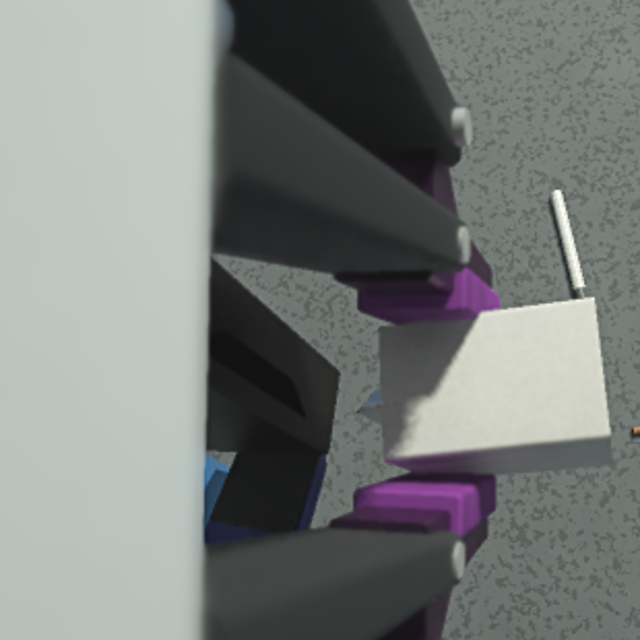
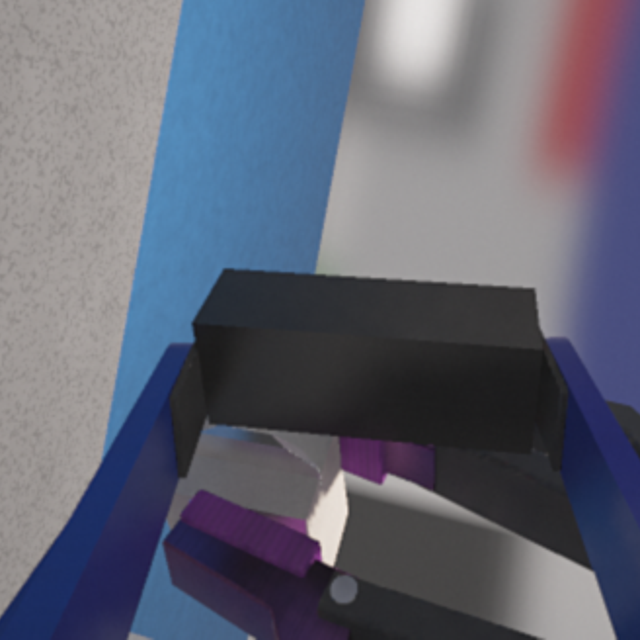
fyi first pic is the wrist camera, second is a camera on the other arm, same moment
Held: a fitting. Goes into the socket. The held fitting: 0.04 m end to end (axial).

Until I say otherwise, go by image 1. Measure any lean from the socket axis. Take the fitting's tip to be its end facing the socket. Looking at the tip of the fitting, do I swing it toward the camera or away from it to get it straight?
Away
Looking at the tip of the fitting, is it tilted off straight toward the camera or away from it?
Toward
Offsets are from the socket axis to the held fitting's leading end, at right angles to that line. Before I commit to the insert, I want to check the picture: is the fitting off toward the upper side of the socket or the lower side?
It's off toward the lower side in the picture.
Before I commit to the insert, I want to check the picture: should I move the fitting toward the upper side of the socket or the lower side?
Move it toward the upper side in the picture.
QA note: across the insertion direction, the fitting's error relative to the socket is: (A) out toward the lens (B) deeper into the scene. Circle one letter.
B
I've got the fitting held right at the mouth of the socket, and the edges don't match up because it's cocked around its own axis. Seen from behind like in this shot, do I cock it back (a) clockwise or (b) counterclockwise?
a
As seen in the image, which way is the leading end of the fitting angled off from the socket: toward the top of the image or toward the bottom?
bottom
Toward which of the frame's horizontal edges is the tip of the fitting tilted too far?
Toward the bottom edge
